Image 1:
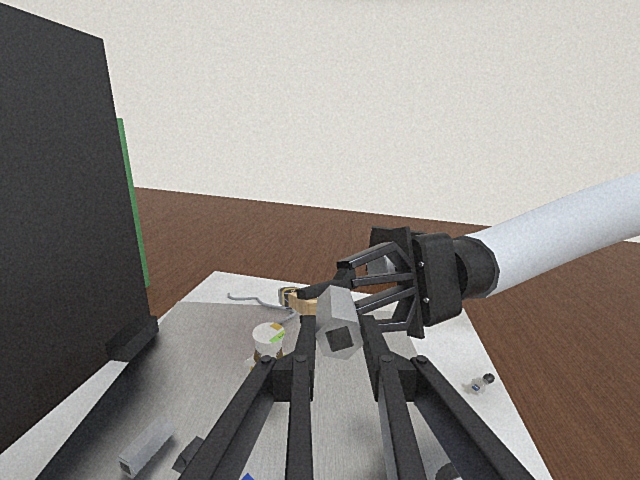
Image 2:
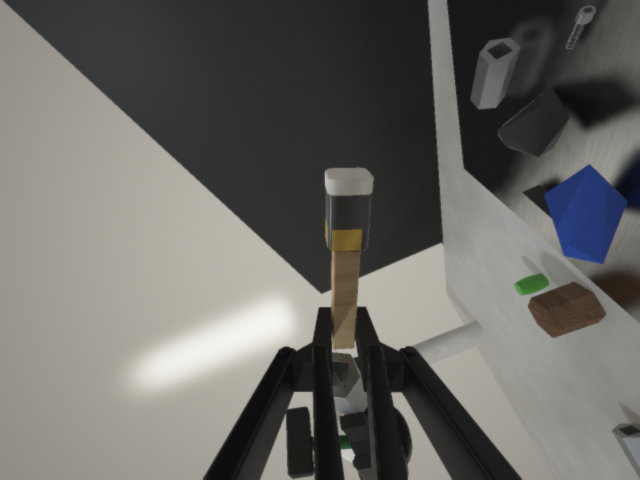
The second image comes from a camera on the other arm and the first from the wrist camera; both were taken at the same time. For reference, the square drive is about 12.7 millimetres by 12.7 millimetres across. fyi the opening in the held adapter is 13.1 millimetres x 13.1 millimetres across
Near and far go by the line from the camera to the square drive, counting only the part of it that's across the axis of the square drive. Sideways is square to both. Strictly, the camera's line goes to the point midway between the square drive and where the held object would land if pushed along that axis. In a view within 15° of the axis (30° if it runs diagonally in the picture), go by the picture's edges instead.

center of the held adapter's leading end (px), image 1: [336, 302]
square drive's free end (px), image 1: [315, 309]
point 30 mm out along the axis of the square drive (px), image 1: [328, 315]
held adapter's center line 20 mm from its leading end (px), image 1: [337, 315]
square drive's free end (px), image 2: [342, 342]
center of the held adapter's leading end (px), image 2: [336, 373]
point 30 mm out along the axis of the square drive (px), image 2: [340, 376]
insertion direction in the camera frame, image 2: [-0.01, -0.90, -0.45]
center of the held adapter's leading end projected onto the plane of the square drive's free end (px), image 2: [336, 361]
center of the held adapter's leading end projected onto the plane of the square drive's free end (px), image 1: [331, 300]
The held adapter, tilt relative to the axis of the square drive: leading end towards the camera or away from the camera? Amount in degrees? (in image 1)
away, 11°
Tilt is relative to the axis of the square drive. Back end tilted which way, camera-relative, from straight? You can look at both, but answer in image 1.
Toward the camera.
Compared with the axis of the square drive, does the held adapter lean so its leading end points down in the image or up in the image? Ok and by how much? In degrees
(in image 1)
up, 23°
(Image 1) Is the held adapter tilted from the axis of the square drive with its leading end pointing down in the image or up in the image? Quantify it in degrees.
up, 23°
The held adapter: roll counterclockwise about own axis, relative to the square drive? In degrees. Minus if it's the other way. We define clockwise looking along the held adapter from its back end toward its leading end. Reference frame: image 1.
+18
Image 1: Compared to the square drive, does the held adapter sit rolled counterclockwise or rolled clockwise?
counterclockwise
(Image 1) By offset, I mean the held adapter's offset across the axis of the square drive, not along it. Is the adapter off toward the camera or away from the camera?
away from the camera
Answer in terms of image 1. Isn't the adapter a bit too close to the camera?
No
